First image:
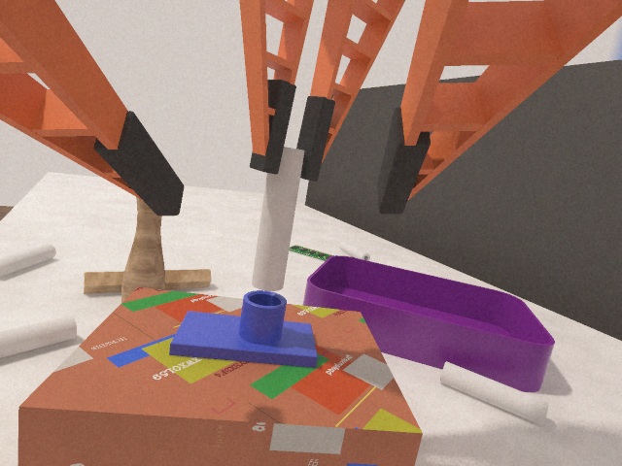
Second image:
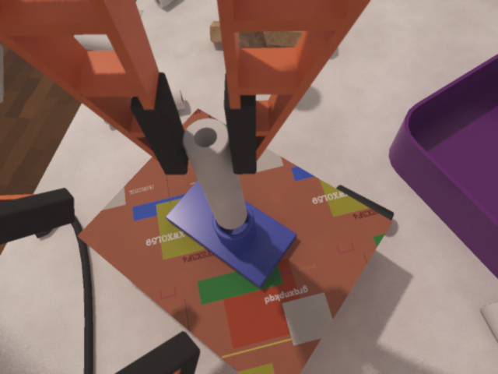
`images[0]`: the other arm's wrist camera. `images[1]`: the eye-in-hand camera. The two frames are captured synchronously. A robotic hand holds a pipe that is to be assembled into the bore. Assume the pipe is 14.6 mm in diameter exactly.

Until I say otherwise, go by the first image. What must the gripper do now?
It's lined up and straight, so guide it straight in.
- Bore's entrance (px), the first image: (265, 298)
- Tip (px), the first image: (267, 285)
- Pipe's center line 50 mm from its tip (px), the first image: (283, 176)
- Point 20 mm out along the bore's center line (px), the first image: (271, 257)
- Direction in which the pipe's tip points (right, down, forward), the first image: [-0.16, 0.97, 0.19]
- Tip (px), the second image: (231, 214)
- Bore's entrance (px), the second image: (233, 219)
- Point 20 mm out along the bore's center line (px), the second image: (227, 202)
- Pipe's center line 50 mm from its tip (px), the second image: (212, 158)
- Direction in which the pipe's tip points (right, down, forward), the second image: [0.08, 0.44, 0.90]
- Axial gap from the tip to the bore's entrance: 6.6 mm
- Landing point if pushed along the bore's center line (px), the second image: (232, 219)
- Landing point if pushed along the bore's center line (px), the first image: (265, 298)
